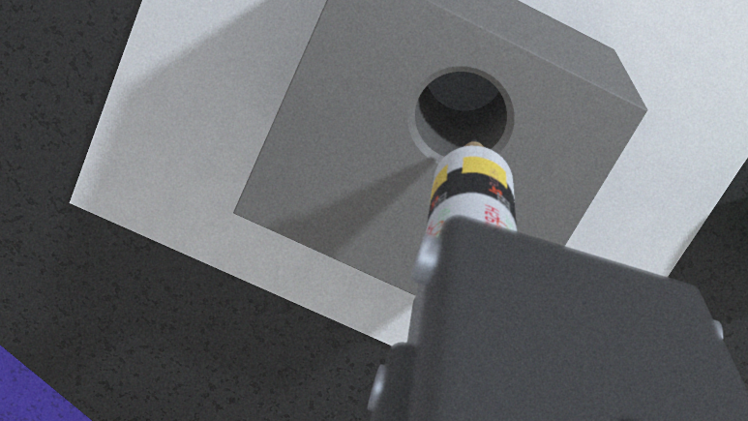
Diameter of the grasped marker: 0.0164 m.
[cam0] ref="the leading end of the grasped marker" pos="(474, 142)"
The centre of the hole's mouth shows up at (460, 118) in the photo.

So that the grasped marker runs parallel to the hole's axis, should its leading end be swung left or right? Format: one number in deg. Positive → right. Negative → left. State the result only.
0
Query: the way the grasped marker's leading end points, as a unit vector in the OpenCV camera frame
[0.04, -0.38, 0.93]
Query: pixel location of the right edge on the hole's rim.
(507, 121)
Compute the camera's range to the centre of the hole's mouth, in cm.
21.6 cm
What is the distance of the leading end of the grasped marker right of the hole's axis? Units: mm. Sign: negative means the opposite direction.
+3.5
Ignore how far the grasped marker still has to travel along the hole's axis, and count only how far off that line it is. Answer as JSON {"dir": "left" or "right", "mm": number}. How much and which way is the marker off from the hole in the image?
{"dir": "right", "mm": 3.5}
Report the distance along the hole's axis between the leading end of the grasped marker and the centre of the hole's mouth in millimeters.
7.6 mm
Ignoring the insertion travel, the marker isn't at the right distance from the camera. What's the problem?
It's too far from the camera.
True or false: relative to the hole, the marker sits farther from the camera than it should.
True
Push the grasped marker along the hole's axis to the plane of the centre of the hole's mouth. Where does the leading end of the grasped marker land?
(474, 132)
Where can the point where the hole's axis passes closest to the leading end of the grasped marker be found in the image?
(459, 128)
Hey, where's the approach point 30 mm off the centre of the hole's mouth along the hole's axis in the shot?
(456, 163)
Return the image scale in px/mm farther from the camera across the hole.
4.0
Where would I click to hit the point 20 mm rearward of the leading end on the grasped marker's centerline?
(473, 174)
